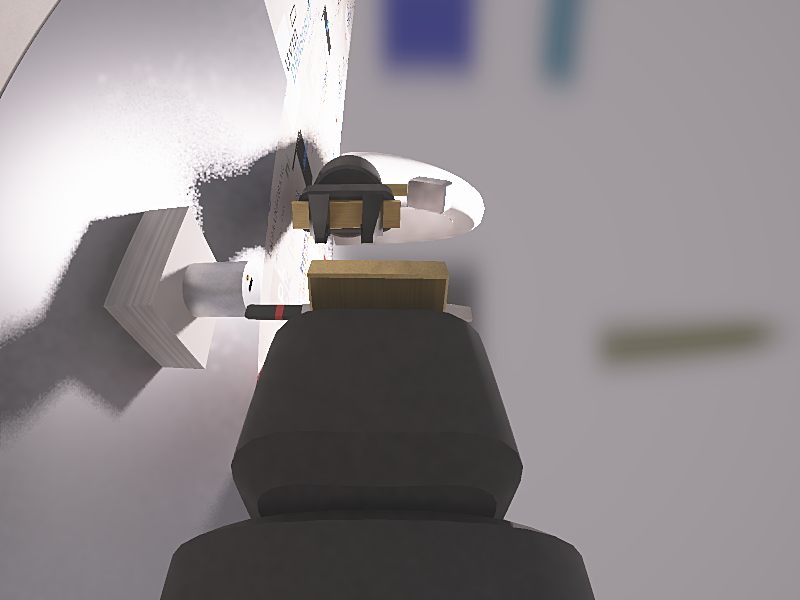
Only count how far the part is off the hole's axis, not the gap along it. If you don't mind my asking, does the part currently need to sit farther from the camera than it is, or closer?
farther

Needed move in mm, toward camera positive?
-6.5 mm

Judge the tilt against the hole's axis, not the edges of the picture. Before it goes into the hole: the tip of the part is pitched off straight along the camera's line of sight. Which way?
Toward the lens

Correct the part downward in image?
No

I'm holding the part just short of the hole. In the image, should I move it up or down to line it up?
up
